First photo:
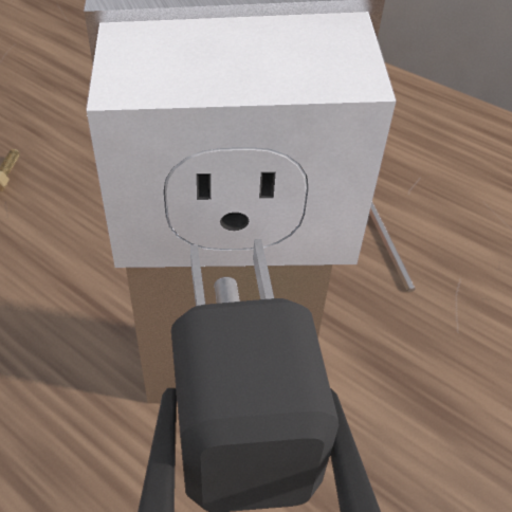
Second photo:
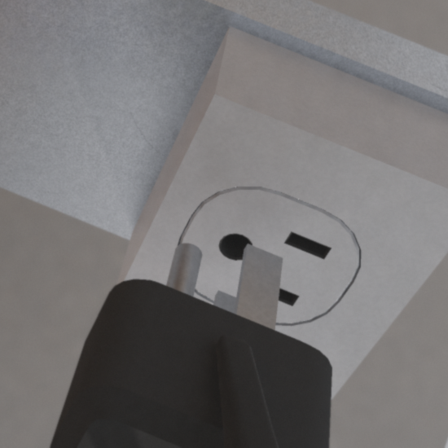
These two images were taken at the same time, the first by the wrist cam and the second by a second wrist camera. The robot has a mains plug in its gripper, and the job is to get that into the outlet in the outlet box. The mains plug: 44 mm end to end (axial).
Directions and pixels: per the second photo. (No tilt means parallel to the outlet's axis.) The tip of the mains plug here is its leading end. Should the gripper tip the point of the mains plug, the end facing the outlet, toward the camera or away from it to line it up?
Away from it

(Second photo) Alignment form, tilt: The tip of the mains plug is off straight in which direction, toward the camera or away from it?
The tip is off straight by 5° toward the camera.

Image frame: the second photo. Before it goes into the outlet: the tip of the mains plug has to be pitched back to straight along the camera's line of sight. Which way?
Away from the lens

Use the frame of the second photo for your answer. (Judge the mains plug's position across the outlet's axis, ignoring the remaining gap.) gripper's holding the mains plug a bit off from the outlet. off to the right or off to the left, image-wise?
to the left

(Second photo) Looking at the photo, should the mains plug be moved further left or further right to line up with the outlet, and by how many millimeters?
Further right, 7.7 mm

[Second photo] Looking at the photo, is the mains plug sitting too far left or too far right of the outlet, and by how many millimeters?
Too far left, 7.7 mm

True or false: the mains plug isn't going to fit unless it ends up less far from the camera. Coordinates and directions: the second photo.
False

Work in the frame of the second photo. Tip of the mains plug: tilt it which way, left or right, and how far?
2° to the left

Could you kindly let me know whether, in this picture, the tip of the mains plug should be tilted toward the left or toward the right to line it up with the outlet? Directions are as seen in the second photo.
The tip should be tilted toward the left.
